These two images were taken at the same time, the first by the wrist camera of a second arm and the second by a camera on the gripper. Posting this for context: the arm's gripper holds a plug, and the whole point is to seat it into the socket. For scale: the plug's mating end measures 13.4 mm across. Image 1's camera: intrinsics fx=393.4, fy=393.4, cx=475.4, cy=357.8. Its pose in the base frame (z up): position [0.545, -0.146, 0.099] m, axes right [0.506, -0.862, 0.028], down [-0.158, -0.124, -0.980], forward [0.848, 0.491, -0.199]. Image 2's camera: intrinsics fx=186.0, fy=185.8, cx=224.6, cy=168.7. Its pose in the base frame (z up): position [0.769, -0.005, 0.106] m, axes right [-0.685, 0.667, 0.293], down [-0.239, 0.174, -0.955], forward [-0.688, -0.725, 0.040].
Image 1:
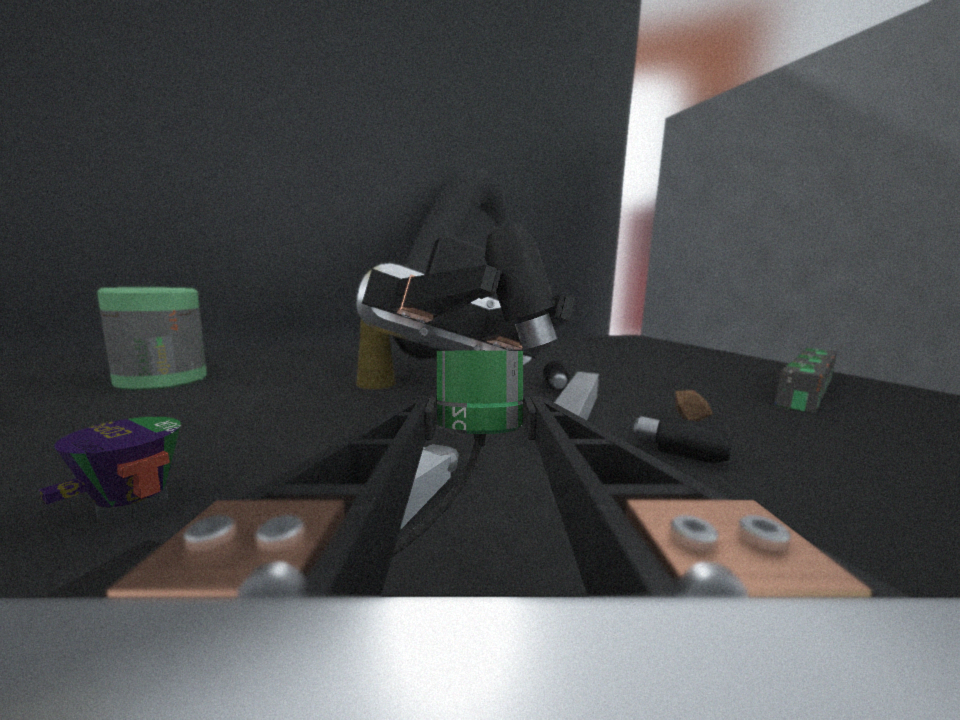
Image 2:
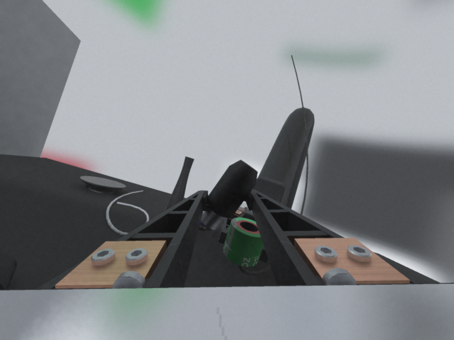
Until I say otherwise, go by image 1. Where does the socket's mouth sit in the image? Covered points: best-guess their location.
(479, 351)
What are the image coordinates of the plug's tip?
(541, 348)
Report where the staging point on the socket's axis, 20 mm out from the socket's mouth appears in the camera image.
(479, 288)
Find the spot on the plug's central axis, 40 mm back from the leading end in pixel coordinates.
(509, 247)
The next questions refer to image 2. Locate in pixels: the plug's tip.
(206, 224)
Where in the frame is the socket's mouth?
(249, 226)
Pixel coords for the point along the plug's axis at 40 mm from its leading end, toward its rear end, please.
(243, 174)
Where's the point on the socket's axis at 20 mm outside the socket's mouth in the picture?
(256, 201)
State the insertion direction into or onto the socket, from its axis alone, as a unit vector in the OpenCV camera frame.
[-0.26, 0.95, 0.16]
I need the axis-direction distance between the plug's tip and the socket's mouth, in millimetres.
1.7 mm
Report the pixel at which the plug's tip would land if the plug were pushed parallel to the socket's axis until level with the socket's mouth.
(206, 227)
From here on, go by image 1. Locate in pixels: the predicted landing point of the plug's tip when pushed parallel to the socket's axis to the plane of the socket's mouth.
(541, 352)
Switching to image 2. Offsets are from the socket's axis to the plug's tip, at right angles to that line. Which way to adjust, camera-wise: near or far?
Far.
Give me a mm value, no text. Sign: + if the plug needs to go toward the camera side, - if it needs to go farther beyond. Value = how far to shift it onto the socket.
-21.1
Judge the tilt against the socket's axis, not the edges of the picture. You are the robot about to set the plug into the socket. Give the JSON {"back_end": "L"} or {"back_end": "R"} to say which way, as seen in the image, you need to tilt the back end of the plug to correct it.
{"back_end": "L"}
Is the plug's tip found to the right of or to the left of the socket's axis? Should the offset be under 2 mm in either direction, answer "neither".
Left
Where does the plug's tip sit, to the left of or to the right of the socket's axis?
Left
